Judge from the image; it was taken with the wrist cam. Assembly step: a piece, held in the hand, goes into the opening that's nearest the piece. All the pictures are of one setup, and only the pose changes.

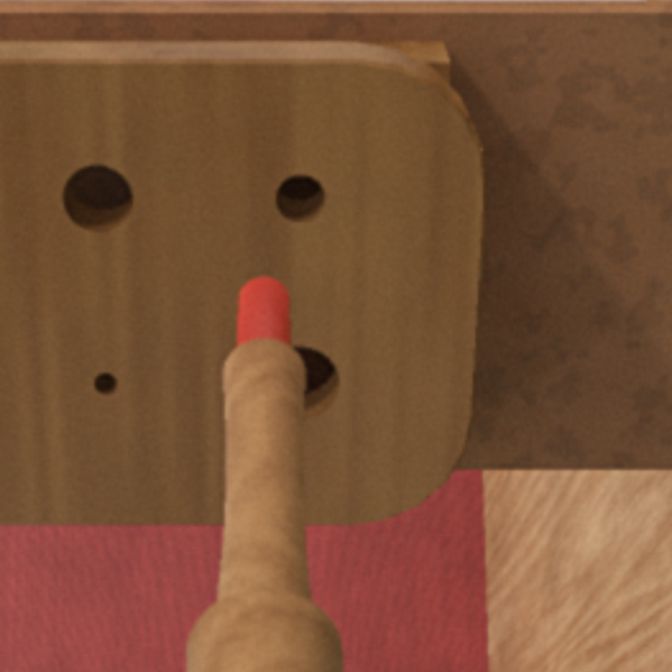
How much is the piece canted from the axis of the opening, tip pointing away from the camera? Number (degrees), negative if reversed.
-0.9
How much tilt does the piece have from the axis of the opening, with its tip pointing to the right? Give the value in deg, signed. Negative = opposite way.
0.0
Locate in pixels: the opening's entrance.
(300, 198)

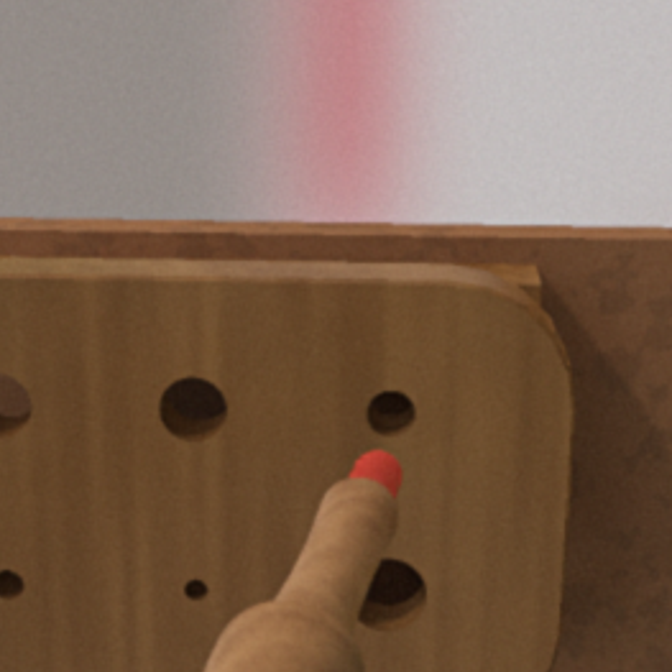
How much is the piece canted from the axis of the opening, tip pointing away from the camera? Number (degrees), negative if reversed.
7.9
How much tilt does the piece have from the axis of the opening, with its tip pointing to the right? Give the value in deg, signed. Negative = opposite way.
5.1
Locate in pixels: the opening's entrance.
(391, 413)

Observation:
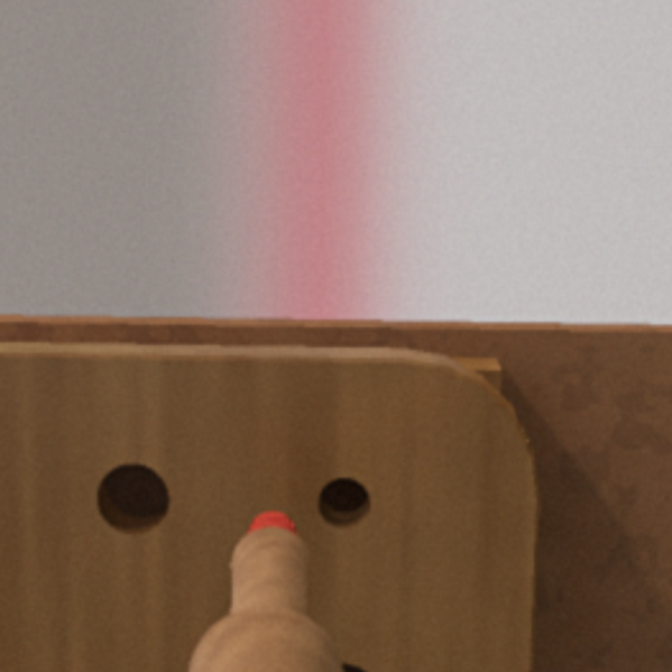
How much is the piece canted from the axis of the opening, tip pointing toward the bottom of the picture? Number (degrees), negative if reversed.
4.8
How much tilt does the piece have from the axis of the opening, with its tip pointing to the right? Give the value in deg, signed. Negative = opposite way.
-2.5
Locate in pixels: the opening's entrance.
(344, 503)

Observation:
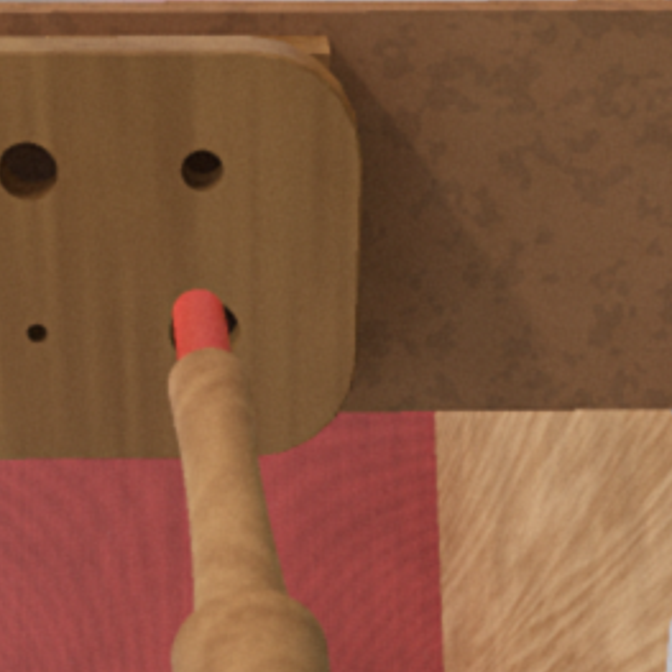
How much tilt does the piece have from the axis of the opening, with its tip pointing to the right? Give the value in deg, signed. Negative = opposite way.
-4.0
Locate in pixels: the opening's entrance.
(202, 170)

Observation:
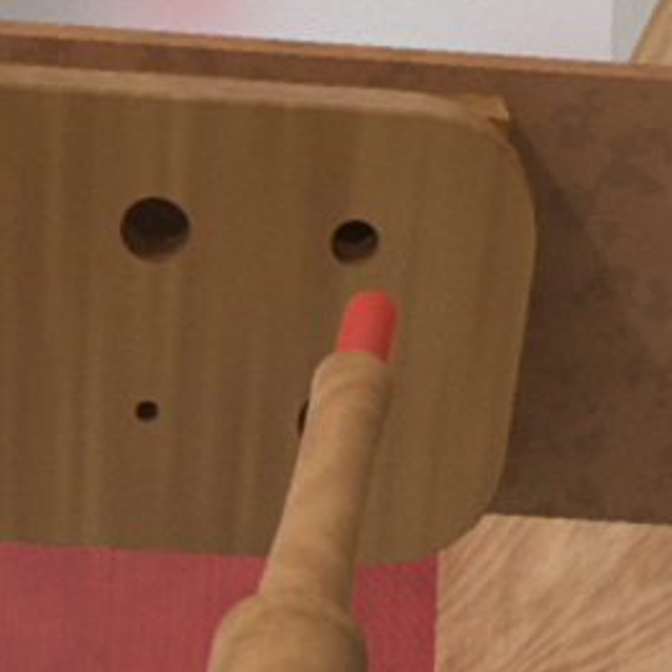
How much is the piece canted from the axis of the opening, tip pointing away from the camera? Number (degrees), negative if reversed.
1.4
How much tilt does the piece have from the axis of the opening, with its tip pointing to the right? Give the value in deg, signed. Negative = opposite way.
7.8
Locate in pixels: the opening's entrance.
(355, 243)
